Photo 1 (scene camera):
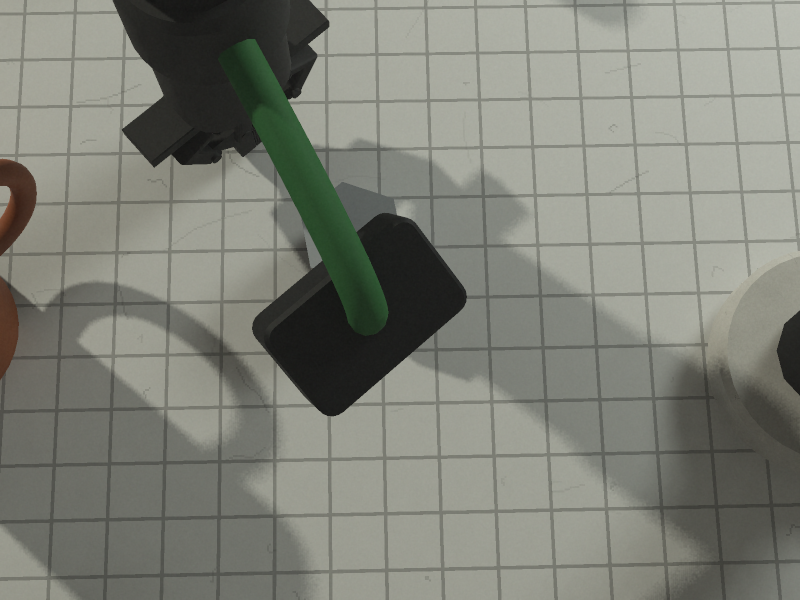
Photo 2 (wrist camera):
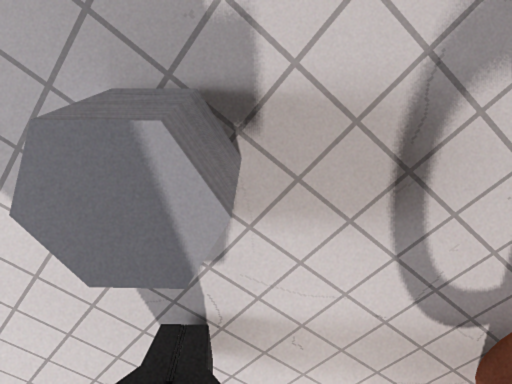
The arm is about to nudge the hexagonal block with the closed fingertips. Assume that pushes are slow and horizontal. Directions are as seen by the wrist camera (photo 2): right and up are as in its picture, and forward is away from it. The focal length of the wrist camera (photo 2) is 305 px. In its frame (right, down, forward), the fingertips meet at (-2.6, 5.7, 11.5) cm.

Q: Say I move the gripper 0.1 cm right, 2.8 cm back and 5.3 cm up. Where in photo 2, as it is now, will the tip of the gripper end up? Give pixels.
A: (167, 204)

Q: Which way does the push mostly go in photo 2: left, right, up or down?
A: up

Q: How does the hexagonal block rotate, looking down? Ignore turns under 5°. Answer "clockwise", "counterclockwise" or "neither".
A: neither

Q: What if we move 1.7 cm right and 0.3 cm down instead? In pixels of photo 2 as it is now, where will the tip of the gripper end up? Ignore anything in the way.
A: (232, 352)
